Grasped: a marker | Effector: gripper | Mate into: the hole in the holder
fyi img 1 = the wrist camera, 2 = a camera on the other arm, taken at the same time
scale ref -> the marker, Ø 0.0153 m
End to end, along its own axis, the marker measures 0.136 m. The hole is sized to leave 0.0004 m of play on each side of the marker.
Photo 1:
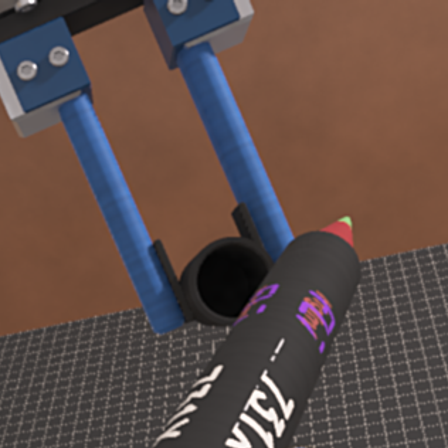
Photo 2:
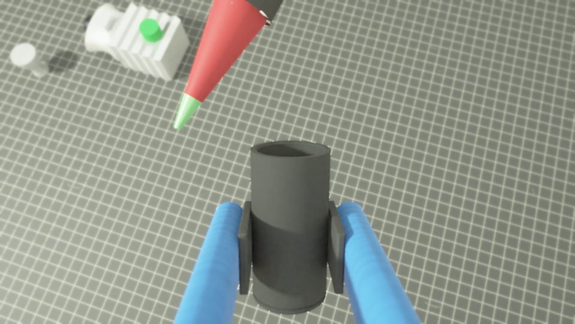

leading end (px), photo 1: [346, 220]
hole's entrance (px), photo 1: [233, 281]
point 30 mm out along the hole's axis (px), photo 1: [251, 273]
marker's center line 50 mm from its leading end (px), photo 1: [301, 304]
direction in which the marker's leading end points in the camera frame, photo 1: [0.33, -0.42, 0.84]
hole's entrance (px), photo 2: [290, 148]
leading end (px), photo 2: [177, 128]
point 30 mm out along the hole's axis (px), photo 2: [291, 19]
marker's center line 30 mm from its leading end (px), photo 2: [237, 16]
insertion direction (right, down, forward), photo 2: [0.00, 0.97, 0.25]
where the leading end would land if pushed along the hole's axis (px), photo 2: [178, 150]
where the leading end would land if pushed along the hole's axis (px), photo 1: [341, 223]
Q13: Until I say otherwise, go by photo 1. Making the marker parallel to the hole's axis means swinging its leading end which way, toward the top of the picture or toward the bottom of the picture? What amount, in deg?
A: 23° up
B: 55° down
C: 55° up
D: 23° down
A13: D
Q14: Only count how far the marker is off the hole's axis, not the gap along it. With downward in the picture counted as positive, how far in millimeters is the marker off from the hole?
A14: -12.8 mm
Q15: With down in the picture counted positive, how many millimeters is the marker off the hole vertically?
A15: -12.8 mm
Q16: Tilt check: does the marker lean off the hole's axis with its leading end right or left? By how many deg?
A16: right, 20°
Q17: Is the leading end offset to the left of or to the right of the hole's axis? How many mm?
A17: right, 23.6 mm
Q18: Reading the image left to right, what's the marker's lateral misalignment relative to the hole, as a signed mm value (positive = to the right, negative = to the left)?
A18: +23.6 mm
